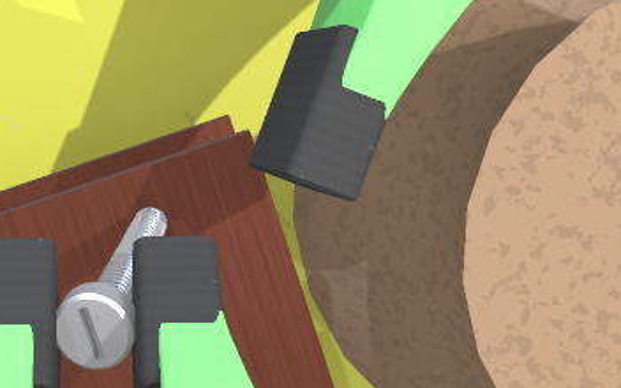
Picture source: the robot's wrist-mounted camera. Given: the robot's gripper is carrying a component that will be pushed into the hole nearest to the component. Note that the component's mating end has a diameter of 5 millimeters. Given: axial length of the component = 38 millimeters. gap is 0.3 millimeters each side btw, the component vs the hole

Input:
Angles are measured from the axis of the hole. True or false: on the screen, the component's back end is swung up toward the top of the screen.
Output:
False
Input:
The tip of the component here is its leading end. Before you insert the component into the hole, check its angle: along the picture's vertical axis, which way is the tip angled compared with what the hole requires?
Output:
Up
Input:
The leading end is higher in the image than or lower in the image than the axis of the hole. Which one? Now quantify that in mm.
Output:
Higher, 2.6 mm
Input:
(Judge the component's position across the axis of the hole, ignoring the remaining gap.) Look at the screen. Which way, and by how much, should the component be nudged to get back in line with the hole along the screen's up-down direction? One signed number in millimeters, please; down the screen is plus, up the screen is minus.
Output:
+2.6 mm
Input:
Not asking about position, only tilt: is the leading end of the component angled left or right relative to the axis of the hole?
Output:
Right
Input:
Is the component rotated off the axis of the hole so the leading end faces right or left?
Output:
Right
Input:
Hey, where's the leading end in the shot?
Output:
(151, 222)
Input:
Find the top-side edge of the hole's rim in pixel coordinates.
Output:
(174, 220)
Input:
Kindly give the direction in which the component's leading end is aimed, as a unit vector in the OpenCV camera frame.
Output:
[0.24, -0.25, 0.94]
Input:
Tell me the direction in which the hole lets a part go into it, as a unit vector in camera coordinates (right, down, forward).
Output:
[0.02, -0.10, 0.99]
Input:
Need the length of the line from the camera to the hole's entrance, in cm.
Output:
16.3 cm
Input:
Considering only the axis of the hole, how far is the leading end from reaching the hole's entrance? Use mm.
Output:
Hard to tell from nearly end-on: probably 0 to 8 mm. A side view would help.
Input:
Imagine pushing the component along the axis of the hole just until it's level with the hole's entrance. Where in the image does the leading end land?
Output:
(150, 221)
